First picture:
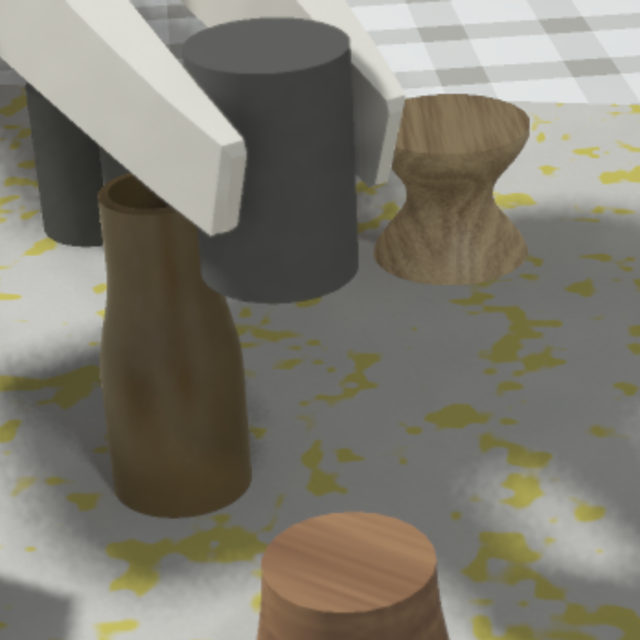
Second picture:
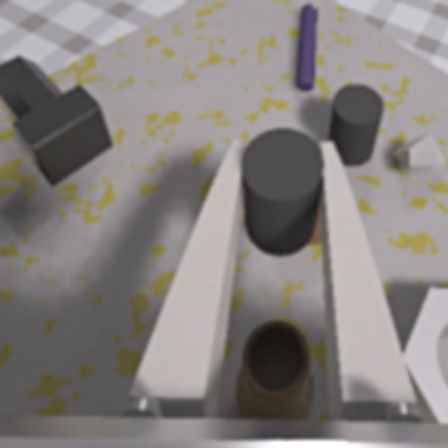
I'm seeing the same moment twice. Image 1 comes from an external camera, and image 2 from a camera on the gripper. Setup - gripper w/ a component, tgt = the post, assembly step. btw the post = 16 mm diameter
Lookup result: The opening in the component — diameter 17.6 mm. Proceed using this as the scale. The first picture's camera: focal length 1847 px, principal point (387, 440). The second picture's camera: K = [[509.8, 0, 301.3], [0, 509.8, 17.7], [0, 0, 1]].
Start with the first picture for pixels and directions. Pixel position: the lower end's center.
(280, 269)
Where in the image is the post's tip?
(154, 189)
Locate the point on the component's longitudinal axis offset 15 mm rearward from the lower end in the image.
(273, 160)
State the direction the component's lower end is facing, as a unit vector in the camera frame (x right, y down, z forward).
[0.03, 0.86, 0.52]
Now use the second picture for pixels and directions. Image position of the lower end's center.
(280, 221)
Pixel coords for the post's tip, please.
(276, 357)
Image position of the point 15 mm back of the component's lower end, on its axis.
(281, 193)
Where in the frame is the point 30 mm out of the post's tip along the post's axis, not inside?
(278, 310)
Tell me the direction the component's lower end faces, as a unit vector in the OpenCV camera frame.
[-0.05, 0.75, 0.67]
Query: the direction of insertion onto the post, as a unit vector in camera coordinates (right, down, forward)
[-0.05, 0.75, 0.67]
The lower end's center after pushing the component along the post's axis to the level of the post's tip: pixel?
(280, 221)
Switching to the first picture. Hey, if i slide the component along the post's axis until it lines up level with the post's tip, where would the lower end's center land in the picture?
(280, 270)
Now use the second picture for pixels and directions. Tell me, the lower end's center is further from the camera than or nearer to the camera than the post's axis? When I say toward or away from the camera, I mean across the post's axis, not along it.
Further
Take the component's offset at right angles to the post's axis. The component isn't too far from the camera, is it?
Yes, it is.
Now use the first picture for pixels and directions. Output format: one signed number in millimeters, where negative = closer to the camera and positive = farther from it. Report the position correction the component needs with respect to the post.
29
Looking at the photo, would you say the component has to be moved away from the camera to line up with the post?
Yes
